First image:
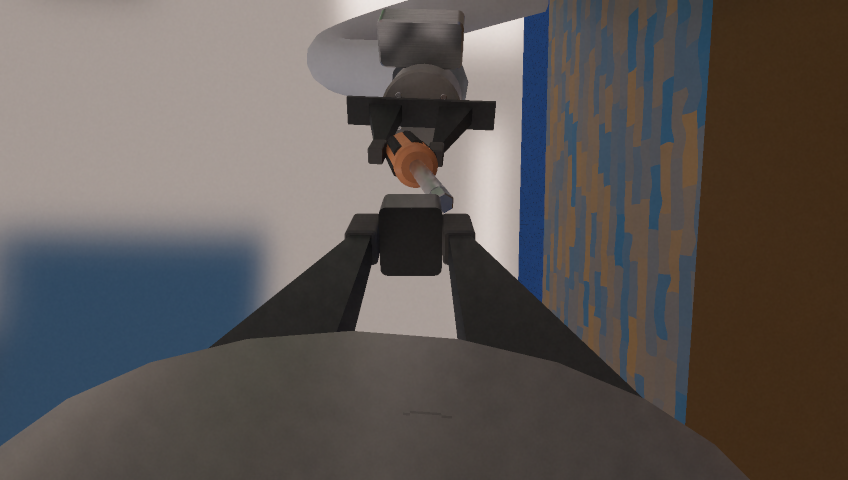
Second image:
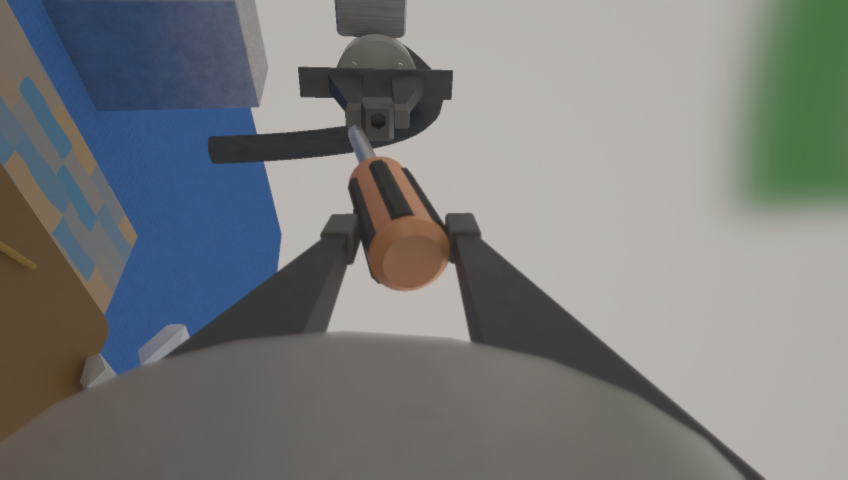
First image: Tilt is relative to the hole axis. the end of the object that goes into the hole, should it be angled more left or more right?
left

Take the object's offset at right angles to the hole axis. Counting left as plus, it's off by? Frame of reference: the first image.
-10.8 mm

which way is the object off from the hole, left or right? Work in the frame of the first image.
right

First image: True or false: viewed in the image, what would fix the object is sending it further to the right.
False

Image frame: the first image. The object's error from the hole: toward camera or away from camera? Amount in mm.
Away from camera, 0.8 mm.

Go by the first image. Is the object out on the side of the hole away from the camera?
Yes

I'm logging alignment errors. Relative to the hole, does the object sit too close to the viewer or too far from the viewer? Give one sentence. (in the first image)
It sits too far from the viewer.
